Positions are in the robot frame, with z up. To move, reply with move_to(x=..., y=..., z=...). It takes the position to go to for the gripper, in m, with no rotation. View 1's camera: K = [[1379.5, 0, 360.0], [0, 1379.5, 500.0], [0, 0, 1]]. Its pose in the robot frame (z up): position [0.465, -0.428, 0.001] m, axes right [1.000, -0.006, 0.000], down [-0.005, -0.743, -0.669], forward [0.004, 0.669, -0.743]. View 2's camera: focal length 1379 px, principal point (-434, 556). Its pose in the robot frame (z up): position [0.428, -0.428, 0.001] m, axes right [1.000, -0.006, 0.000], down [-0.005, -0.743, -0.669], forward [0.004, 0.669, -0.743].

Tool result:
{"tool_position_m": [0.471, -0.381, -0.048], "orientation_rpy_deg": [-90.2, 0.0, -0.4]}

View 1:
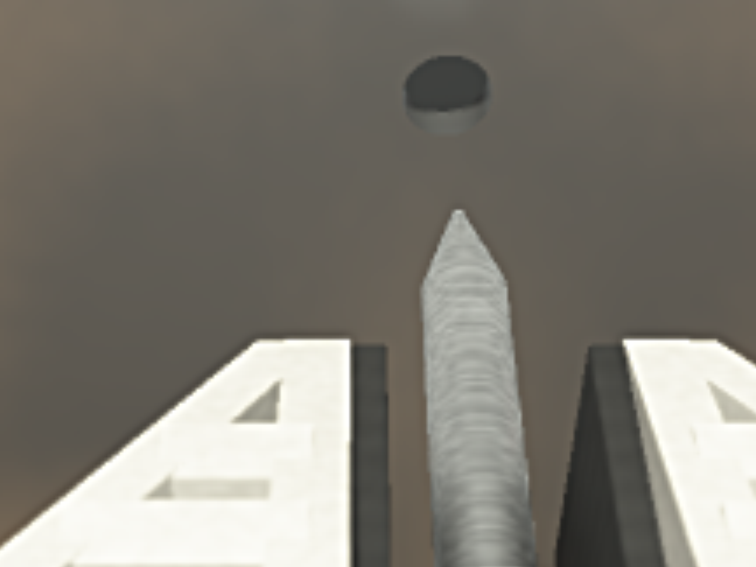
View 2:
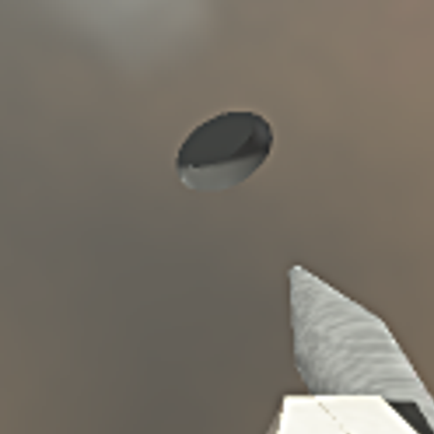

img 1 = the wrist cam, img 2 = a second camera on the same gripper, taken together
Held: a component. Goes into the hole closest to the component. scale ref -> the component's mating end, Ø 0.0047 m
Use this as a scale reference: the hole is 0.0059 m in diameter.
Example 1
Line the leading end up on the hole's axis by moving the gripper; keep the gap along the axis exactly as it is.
move_to(x=0.471, y=-0.381, z=-0.048)

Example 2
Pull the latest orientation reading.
[-90.2, 0.0, -0.4]
